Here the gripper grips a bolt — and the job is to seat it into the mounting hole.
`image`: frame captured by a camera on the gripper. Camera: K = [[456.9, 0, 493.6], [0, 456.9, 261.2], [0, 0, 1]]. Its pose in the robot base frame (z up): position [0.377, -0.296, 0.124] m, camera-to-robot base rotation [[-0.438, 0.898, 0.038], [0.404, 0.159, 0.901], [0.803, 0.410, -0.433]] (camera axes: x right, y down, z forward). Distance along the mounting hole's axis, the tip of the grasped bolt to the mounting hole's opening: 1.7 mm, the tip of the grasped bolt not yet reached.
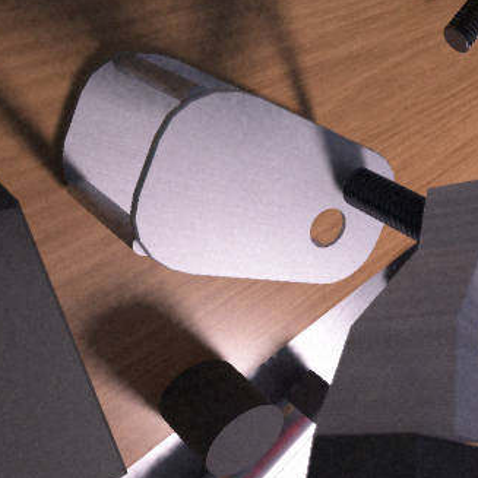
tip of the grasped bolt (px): (357, 186)
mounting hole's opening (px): (328, 228)
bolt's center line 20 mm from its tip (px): (409, 212)
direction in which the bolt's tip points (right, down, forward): [-0.82, -0.43, 0.39]
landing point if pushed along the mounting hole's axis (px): (353, 184)
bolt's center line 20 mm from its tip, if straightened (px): (407, 211)

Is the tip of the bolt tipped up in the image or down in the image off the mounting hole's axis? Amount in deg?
0°

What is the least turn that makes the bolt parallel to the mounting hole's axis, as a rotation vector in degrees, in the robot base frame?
[3, -1, 0]

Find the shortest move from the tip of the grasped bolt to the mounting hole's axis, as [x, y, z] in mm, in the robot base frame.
[14.5, -1.5, 0.0]

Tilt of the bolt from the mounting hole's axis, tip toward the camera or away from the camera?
toward

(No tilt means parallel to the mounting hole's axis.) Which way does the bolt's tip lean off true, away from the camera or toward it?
Toward

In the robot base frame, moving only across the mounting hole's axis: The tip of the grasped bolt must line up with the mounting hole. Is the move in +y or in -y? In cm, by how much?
-y, 0.15 cm

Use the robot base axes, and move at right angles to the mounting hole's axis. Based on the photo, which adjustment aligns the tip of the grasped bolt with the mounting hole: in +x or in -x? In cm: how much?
+x, 1.45 cm
